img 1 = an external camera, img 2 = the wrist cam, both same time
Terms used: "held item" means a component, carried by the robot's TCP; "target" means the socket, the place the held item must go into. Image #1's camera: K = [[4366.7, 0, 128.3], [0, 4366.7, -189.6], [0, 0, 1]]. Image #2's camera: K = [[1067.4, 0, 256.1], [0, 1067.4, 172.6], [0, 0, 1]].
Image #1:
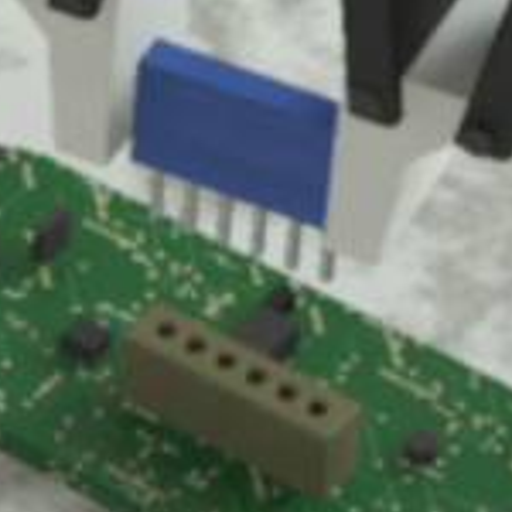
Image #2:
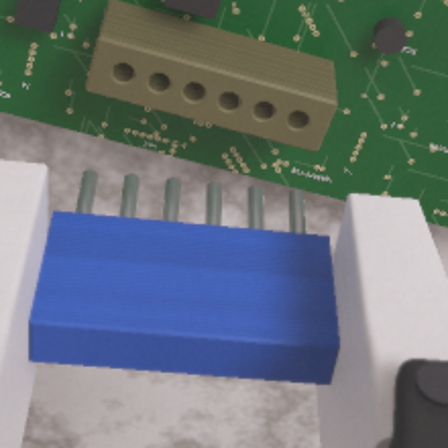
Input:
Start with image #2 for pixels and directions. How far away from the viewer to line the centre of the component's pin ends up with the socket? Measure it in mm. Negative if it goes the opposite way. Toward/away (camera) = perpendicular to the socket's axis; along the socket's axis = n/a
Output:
+0.3
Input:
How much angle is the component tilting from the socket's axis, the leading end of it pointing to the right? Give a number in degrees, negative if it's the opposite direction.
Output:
-1.6
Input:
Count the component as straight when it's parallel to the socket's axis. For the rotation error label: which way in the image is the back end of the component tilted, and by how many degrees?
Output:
Right, 1.6°
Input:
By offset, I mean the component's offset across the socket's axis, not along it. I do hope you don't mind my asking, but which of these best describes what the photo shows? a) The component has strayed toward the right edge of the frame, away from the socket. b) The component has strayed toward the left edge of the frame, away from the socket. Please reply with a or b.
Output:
b
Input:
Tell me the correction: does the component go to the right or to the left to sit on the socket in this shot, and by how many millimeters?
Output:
To the right, 1.2 millimeters
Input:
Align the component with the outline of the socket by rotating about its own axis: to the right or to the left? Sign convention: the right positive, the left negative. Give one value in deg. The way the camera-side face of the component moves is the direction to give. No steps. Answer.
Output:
+10.0
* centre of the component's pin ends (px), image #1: (240, 247)
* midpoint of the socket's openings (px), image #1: (240, 368)
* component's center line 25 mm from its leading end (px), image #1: (252, 105)
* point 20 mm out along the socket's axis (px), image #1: (247, 257)
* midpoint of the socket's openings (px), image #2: (211, 97)
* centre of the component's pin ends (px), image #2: (193, 185)
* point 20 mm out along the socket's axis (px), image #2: (203, 183)
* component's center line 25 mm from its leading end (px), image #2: (185, 332)
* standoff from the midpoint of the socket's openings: 21.1 mm
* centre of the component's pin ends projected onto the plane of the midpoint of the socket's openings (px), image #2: (203, 94)
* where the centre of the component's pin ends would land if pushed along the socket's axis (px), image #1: (232, 364)
